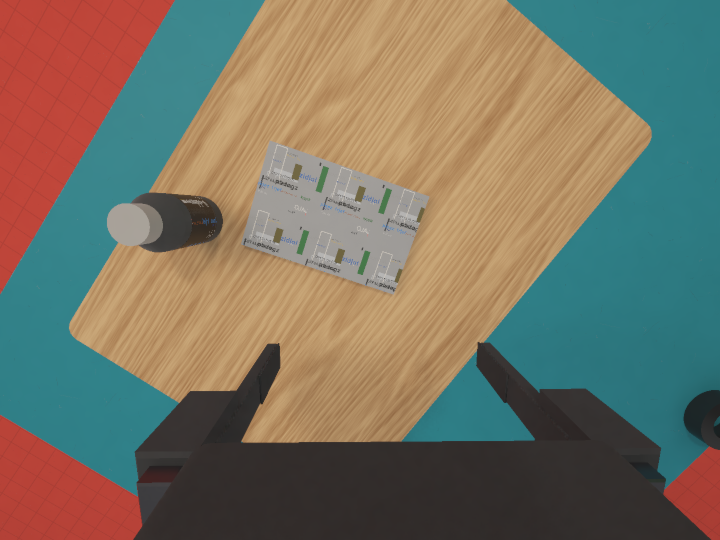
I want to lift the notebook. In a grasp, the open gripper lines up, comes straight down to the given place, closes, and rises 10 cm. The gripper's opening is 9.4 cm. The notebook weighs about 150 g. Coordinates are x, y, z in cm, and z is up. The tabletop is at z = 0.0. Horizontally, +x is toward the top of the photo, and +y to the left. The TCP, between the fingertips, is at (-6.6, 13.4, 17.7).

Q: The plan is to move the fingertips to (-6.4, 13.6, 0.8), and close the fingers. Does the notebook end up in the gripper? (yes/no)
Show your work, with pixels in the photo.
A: Open fingertips: (316, 278) and (413, 278)
Their height above the table: 0.8 cm
Way in: clear.
The fingers overlap it by 0.5 cm from their tips.
They meet a corner or a slope.
That's too steep for friction to hold.
Answer: no

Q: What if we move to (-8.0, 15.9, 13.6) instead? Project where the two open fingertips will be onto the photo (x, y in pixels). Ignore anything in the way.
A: (253, 347) and (409, 346)

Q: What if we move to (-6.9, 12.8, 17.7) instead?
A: (291, 359) and (487, 358)

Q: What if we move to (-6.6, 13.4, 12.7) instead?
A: (298, 320) and (448, 320)

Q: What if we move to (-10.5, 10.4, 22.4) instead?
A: (338, 510) and (596, 508)

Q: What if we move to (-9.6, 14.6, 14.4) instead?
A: (272, 379) and (432, 378)

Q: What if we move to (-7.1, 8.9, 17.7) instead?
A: (373, 364) and (567, 363)

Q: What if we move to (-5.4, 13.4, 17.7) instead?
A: (279, 329) and (478, 328)

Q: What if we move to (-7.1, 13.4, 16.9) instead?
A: (284, 357) and (470, 356)
